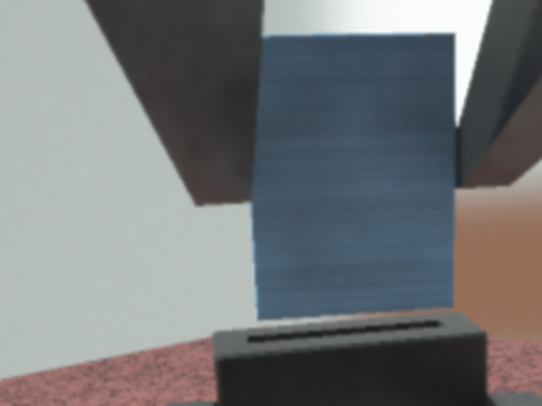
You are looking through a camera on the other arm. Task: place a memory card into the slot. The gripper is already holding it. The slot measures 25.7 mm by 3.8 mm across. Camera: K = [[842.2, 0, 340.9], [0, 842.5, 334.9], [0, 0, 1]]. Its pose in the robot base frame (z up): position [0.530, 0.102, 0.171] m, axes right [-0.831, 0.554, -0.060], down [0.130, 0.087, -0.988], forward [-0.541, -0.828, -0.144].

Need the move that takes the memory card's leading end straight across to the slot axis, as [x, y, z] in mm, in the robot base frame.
[-2.6, -6.2, 0.8]

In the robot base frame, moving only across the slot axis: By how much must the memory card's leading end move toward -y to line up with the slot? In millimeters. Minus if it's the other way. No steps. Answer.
6.2

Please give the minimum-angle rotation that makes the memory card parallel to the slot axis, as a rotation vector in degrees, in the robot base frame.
[2, 0, 0]

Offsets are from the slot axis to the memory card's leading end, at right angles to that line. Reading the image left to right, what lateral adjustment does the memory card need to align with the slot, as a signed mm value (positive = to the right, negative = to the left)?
-1.3 mm

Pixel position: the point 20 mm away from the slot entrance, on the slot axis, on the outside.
(338, 175)

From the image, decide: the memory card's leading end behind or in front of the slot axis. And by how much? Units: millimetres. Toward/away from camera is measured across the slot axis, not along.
In front, 6.6 mm

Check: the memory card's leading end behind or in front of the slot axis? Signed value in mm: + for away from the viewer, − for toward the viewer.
-6.6

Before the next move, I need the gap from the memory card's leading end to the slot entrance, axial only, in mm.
4.0 mm

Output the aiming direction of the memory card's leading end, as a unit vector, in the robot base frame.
[-0.05, -0.13, -0.99]

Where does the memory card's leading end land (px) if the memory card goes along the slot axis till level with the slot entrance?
(356, 344)

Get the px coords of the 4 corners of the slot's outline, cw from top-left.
(246, 336), (437, 319), (445, 326), (247, 343)

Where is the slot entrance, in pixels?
(346, 331)

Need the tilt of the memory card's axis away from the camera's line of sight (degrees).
75 deg

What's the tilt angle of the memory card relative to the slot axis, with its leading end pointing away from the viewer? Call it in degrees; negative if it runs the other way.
1

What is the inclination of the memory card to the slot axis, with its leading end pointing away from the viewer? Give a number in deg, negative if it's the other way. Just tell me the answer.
1

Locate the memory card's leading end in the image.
(355, 312)
